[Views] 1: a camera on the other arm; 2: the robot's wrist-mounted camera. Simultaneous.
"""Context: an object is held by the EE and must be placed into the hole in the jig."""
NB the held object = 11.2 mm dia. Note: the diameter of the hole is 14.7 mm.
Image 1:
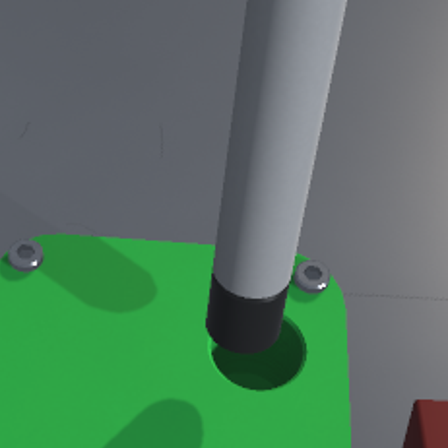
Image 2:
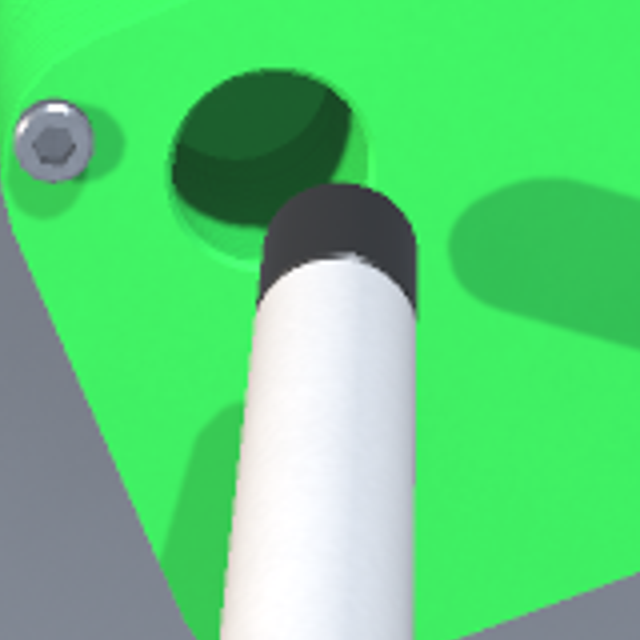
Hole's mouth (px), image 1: (257, 347)
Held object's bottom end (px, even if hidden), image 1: (242, 329)
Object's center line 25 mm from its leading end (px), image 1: (262, 207)
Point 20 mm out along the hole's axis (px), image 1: (272, 277)
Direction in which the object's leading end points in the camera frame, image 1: [-0.04, 0.71, 0.70]
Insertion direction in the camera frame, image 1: [-0.01, 0.59, 0.81]
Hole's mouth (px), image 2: (271, 172)
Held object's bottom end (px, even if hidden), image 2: (340, 249)
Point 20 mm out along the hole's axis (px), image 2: (306, 282)
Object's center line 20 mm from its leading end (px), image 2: (331, 384)
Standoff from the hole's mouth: 9.8 mm
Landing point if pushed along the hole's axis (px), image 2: (321, 196)
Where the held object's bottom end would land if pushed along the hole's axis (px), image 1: (236, 361)
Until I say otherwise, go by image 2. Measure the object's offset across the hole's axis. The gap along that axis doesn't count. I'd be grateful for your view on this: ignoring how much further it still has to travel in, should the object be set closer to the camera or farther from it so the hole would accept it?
closer
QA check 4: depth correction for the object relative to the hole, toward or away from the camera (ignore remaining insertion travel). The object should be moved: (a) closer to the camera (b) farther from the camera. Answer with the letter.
a
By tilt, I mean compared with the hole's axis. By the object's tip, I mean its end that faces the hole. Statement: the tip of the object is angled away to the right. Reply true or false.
true
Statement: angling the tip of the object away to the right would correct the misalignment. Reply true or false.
false
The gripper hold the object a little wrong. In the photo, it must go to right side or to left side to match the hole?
Left side
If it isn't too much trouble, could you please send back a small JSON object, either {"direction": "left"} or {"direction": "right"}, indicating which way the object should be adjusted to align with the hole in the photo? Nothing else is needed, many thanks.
{"direction": "left"}
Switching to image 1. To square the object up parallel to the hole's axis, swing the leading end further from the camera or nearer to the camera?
Further
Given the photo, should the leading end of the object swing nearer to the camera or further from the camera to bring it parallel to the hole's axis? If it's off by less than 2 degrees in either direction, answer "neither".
Further
